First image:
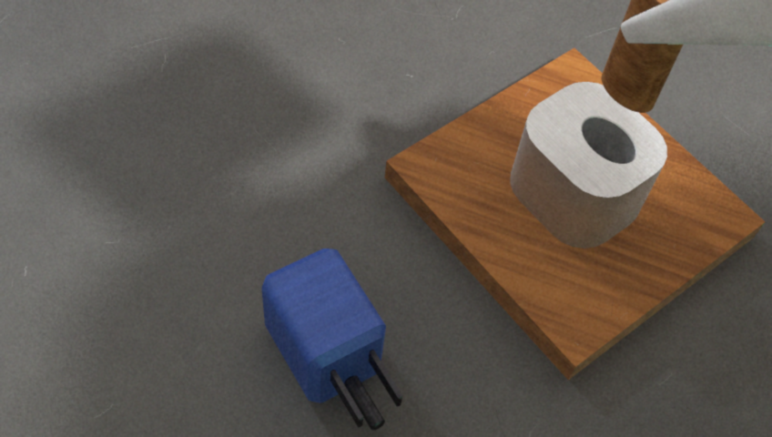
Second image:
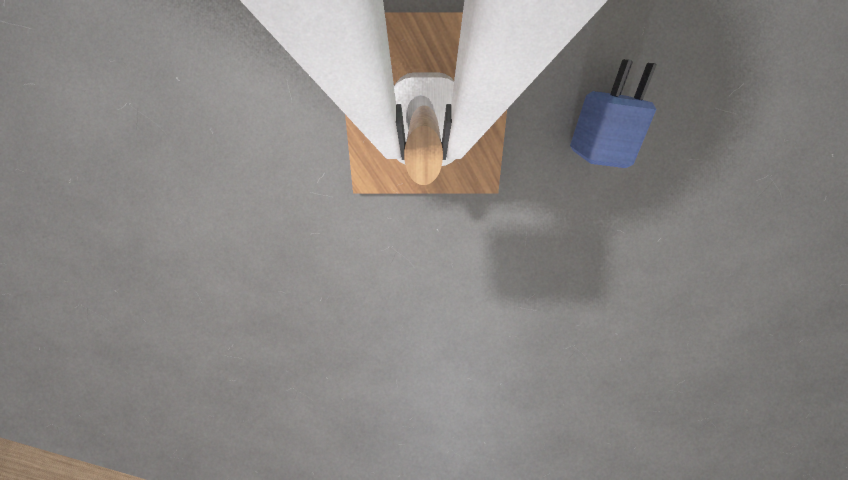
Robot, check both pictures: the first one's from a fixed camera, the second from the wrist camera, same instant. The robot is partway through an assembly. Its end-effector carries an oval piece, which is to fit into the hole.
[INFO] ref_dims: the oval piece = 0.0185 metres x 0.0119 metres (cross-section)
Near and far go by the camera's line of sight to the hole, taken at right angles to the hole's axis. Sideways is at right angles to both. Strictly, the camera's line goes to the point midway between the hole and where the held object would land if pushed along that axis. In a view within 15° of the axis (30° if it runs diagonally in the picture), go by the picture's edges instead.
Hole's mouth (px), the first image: (608, 139)
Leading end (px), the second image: (424, 129)
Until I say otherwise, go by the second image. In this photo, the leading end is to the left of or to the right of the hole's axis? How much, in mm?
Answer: Right, 1.6 mm
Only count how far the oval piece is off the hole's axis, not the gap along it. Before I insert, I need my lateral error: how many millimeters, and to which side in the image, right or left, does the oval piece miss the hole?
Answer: 1.6 mm, right
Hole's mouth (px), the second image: (420, 118)
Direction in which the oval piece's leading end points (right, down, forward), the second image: [0.01, -0.47, 0.88]
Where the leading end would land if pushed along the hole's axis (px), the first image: (605, 142)
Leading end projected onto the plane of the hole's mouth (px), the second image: (424, 117)
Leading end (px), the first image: (627, 90)
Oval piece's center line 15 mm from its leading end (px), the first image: (642, 55)
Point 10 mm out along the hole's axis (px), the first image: (617, 120)
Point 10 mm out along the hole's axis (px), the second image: (420, 122)
